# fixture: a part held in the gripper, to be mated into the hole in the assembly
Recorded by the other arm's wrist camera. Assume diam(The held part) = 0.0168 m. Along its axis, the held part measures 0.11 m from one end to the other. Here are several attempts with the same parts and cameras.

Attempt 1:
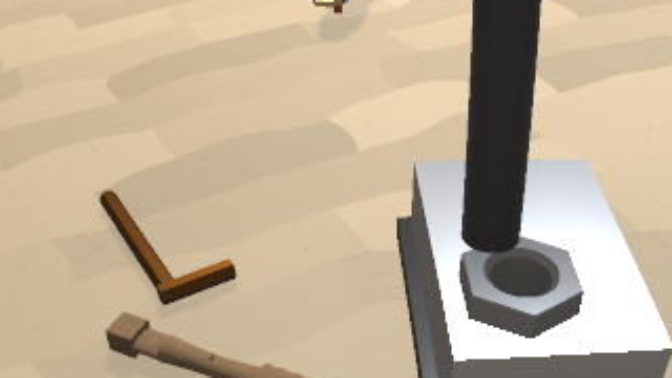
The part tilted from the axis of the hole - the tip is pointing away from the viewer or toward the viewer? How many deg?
Toward, 2.6 degrees

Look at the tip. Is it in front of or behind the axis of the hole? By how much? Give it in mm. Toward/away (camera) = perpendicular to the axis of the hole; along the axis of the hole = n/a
Behind, 13.2 mm

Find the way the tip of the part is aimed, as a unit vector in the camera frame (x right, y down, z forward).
[0.04, 0.79, 0.62]

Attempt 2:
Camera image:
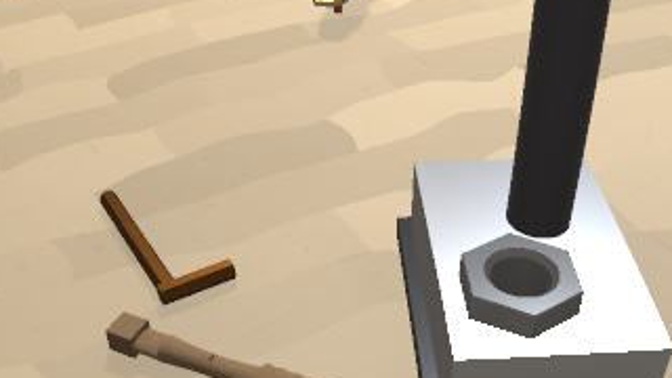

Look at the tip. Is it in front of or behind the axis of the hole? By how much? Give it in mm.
In front, 2.1 mm

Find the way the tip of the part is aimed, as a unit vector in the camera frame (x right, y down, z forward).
[0.01, 0.75, 0.66]

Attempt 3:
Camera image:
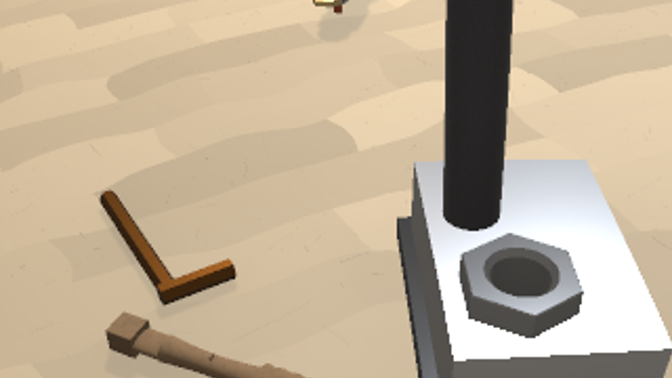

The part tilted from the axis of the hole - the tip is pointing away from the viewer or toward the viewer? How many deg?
Away, 1.4 degrees

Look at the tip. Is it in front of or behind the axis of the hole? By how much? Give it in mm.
Behind, 19.6 mm

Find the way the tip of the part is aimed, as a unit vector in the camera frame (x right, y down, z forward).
[0.06, 0.74, 0.67]
